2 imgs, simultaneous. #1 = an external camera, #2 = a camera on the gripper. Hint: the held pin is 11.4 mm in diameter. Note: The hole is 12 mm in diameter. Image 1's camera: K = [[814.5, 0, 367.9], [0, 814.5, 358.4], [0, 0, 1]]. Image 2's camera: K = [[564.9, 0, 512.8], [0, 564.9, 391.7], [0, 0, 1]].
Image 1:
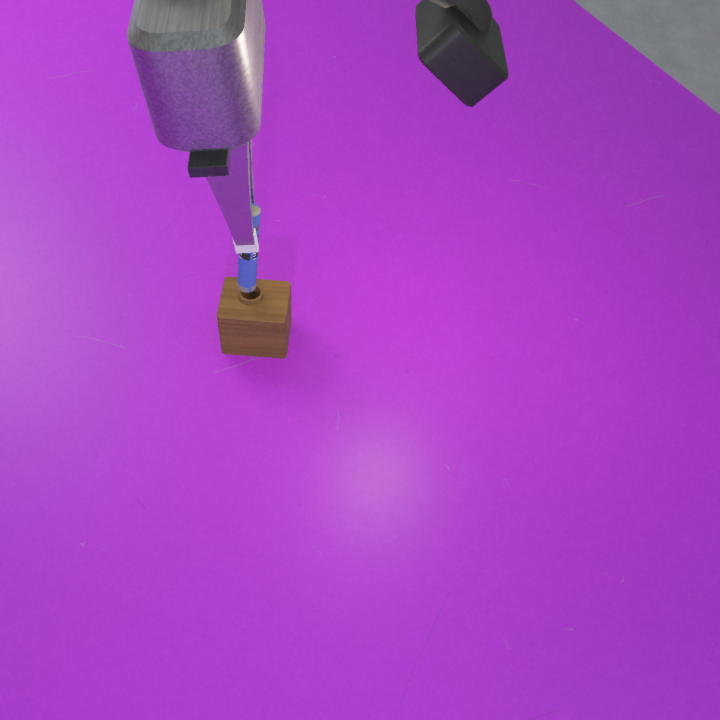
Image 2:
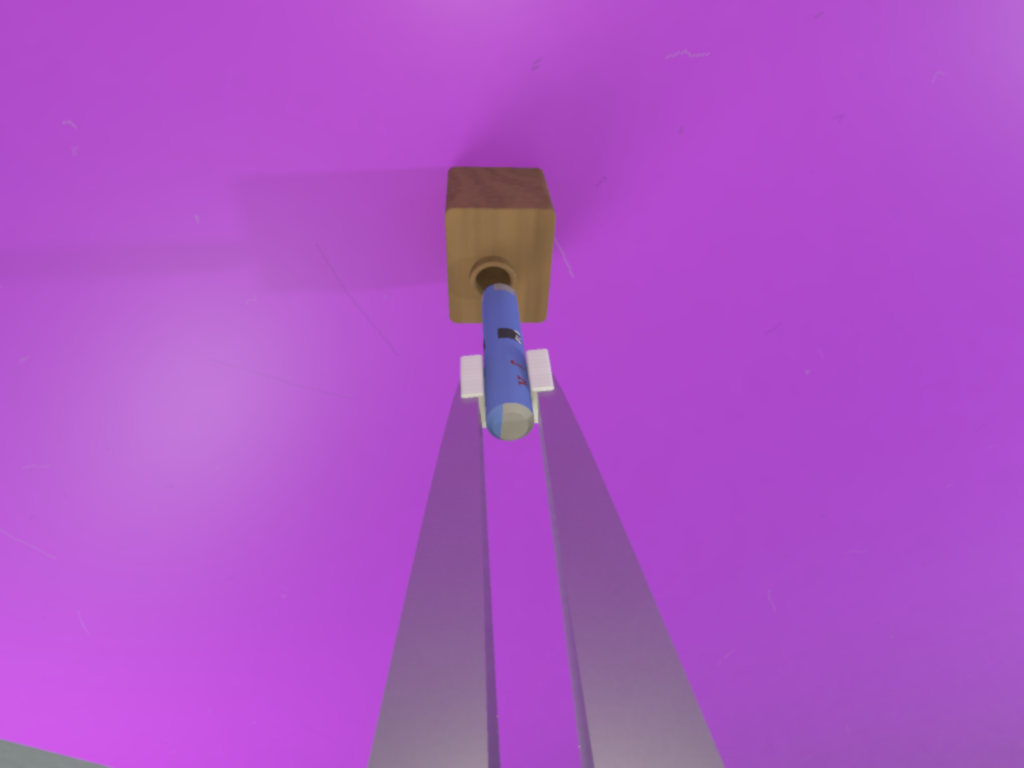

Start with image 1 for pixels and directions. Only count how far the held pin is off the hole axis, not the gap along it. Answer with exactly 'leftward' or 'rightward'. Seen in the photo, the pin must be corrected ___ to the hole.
rightward
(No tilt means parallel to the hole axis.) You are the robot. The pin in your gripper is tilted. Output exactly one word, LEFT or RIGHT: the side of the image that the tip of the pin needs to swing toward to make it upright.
RIGHT
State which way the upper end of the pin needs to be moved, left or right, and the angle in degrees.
Left, 5 degrees
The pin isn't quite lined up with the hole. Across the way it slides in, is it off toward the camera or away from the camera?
toward
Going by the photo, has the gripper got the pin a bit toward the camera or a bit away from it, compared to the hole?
A bit toward the camera, 1.3 mm.
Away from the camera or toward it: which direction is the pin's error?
Toward the camera.
